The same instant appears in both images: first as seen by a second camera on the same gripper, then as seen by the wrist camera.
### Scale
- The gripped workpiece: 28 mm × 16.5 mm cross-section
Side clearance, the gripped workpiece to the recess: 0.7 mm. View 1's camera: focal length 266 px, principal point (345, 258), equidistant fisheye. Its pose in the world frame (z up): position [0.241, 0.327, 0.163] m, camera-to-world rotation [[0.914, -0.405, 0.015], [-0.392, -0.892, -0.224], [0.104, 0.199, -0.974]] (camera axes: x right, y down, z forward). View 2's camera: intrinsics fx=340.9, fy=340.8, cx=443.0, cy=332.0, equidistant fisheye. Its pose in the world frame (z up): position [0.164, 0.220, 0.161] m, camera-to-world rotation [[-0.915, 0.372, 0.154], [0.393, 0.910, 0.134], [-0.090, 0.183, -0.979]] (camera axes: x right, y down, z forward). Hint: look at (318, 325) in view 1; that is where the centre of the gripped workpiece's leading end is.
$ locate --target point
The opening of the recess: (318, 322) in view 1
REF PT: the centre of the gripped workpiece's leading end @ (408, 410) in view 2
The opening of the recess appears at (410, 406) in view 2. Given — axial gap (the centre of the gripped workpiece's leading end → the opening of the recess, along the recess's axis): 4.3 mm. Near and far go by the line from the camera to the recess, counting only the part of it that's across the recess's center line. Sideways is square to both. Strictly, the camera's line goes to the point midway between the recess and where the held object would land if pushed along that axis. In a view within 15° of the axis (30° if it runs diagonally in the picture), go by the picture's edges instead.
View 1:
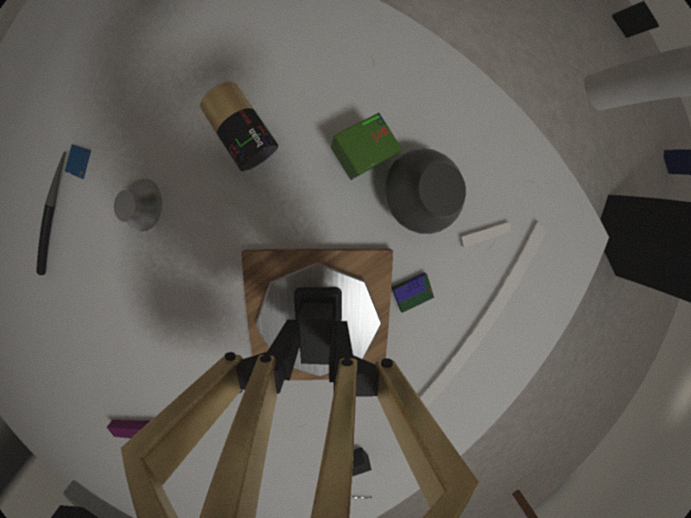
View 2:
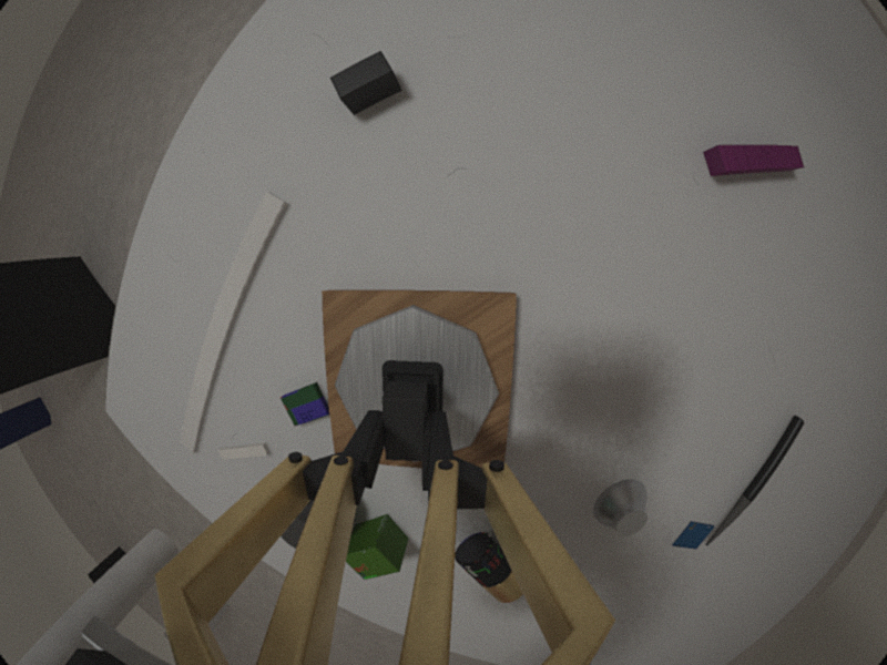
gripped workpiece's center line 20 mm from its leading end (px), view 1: (315, 341)
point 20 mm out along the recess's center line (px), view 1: (319, 338)
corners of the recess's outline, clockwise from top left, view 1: (302, 299), (333, 298), (333, 343), (304, 343)
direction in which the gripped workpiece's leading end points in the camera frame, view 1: [-0.01, -0.19, 0.98]
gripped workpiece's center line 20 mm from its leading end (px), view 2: (404, 430)
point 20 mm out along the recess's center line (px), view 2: (401, 425)
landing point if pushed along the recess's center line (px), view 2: (410, 406)
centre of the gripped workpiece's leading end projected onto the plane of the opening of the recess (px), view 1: (318, 322)
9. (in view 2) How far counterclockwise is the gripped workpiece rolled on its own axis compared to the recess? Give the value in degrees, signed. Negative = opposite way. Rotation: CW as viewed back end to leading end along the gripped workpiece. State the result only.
0.0
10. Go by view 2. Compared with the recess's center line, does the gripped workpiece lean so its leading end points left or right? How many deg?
left, 5.3 deg
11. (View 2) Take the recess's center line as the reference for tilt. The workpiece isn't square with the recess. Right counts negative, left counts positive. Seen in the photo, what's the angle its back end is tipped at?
-5.3°
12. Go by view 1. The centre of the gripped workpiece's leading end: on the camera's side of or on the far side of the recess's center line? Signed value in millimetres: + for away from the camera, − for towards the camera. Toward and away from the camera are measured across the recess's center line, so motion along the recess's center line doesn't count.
0
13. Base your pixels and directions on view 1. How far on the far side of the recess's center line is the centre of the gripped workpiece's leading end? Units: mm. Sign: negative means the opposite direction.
0
